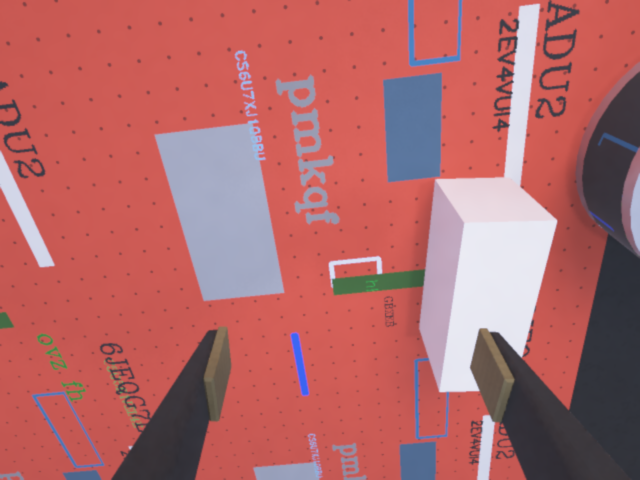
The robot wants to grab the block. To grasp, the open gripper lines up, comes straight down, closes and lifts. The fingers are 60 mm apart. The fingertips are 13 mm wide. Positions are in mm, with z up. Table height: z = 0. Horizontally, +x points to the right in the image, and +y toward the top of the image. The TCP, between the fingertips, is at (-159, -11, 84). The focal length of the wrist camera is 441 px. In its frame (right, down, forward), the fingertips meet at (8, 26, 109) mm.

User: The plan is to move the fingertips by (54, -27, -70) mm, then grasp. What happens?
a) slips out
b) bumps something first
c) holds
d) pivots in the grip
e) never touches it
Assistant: c

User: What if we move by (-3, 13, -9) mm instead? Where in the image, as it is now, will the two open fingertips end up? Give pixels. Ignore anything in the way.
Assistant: (219, 280) and (459, 282)

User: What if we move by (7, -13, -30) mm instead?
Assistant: (272, 313) and (459, 314)

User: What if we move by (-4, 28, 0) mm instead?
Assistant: (200, 245) and (478, 247)

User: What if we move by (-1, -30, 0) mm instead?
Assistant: (237, 428) and (452, 428)
